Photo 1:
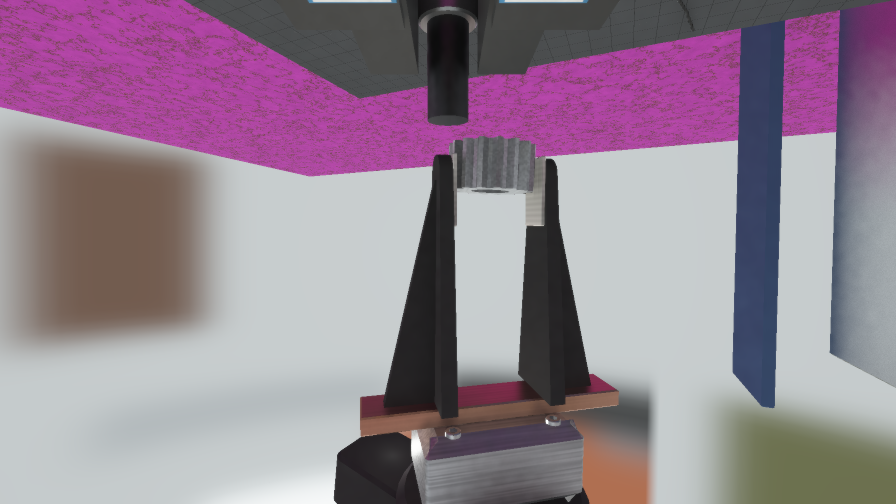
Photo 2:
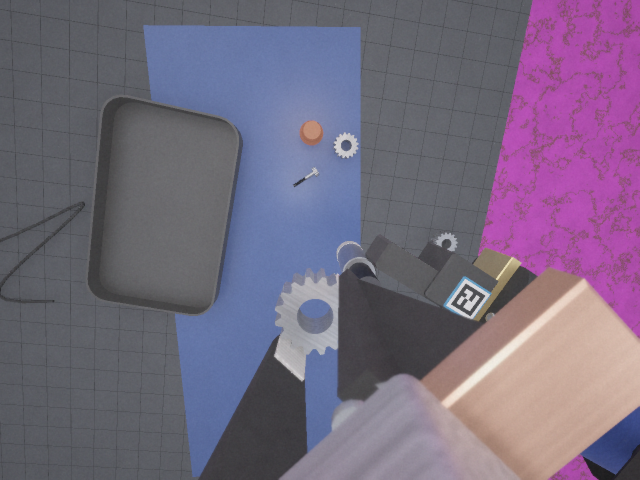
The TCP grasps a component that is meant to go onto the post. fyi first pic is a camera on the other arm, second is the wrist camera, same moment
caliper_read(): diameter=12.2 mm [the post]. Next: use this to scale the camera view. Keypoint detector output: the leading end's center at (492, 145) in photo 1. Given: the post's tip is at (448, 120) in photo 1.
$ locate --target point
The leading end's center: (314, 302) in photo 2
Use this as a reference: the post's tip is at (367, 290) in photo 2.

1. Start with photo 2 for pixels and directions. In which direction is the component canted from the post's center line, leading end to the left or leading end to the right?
Left
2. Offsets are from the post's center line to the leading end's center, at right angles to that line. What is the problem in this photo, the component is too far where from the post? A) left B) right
A
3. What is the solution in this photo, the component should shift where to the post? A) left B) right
B
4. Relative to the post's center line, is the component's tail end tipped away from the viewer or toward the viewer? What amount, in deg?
Toward, 1.1°
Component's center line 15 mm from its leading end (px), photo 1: (490, 190)
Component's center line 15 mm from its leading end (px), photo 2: (315, 316)
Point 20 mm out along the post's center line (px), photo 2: (376, 307)
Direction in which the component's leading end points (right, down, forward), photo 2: [-0.03, -0.12, 0.99]
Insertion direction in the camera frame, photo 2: [0.00, -0.15, 0.99]
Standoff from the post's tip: 4 mm
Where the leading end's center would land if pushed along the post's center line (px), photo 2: (314, 299)
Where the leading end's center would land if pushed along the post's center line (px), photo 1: (492, 133)
